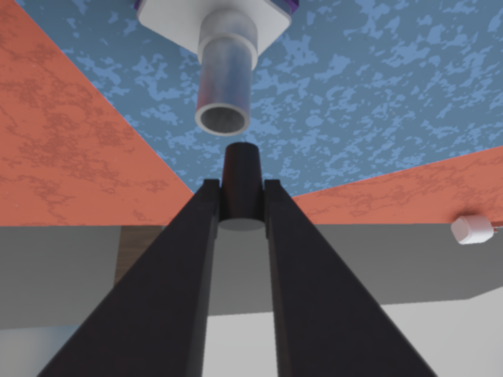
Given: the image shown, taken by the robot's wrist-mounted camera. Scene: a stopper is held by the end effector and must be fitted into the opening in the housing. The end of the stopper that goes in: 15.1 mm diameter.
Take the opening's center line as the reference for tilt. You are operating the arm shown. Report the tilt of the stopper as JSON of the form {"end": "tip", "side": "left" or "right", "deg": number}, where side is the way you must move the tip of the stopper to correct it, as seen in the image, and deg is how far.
{"end": "tip", "side": "right", "deg": 2}
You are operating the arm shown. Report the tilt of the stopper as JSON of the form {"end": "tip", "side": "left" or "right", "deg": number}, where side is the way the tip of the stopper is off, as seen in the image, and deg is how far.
{"end": "tip", "side": "left", "deg": 2}
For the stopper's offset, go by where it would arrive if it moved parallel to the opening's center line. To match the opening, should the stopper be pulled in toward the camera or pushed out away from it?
Pulled in
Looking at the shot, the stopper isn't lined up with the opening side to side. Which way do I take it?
Left
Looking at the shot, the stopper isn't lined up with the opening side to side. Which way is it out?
Right
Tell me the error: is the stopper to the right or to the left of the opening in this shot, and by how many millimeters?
To the right, 7.7 millimeters
